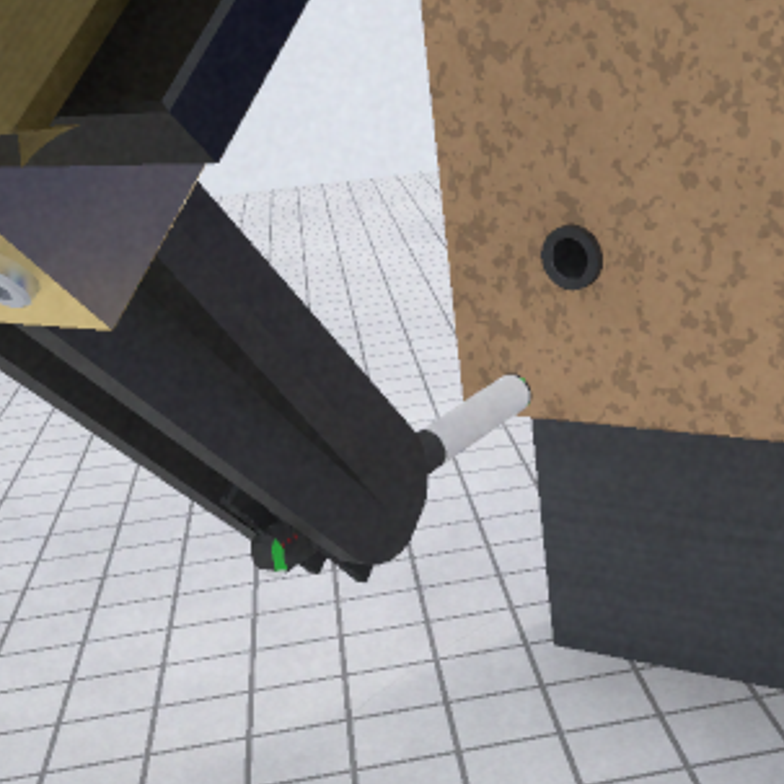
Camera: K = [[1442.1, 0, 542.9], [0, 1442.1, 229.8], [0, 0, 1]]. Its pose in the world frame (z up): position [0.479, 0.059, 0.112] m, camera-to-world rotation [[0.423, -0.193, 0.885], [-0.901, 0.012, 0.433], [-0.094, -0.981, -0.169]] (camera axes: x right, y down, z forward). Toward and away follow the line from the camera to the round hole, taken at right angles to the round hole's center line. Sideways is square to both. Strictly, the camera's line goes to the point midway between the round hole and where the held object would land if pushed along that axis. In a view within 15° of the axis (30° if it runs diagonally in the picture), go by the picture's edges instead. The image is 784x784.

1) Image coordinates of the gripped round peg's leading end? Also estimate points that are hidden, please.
[518, 389]
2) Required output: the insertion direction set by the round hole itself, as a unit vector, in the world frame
[0.99, -0.12, 0.00]
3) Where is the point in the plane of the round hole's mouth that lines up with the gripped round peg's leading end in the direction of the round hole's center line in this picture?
[578, 358]
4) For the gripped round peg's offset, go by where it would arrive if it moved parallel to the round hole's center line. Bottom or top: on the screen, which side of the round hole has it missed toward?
bottom
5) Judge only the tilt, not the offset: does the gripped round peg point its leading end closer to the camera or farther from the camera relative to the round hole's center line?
closer
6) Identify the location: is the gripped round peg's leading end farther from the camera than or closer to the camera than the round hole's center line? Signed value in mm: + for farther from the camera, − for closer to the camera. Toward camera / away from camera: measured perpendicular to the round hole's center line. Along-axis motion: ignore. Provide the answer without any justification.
5.9
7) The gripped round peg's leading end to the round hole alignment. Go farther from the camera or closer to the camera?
closer
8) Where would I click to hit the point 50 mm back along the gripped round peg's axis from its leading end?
[274, 552]
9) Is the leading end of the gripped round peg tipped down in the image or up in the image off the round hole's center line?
up
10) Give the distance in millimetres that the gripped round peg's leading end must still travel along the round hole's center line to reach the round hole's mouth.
16.3 mm
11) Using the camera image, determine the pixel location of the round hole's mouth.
[568, 258]
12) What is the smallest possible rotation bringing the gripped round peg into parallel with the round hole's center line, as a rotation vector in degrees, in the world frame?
[1, 4, 0]
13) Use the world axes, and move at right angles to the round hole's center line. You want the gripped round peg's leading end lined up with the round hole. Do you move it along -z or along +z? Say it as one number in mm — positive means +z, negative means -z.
15.0
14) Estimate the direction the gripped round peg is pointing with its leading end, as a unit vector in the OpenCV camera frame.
[0.52, -0.27, 0.81]
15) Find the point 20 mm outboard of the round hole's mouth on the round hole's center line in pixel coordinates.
[492, 289]
